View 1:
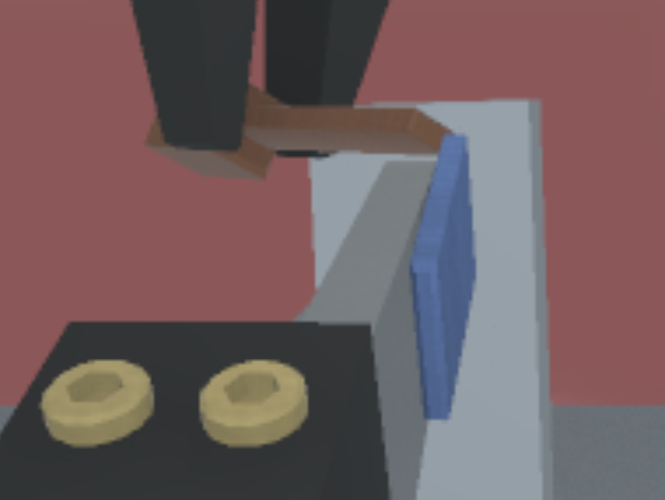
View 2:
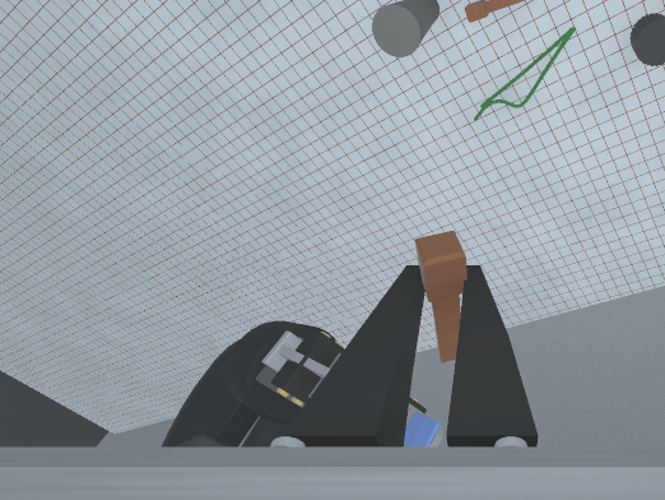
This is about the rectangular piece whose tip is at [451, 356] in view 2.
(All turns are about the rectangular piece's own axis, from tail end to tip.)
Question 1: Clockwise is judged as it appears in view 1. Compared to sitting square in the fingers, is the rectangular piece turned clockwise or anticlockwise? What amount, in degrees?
Clockwise, 19.9 degrees
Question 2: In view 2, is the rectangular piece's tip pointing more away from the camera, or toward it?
Away
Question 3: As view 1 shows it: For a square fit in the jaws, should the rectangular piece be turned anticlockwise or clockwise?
Anticlockwise
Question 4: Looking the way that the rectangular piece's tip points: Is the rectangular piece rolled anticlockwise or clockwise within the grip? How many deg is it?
Anticlockwise, 19.9 degrees
